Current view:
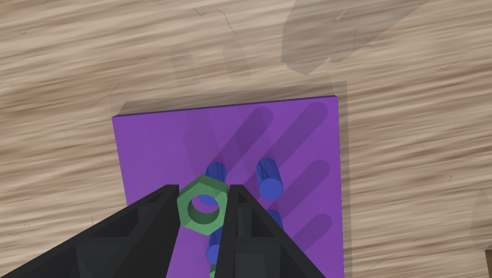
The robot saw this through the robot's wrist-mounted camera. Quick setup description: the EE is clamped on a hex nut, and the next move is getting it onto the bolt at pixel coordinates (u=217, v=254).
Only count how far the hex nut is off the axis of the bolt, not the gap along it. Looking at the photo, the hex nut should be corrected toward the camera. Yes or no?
No

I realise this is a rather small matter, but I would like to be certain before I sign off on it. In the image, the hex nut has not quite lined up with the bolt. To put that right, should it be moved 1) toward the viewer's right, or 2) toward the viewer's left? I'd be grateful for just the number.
1

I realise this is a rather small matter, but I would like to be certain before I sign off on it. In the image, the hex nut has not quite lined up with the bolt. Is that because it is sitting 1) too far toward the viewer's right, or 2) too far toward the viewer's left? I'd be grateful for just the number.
2

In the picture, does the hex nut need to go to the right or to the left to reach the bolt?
It needs to go to the right.
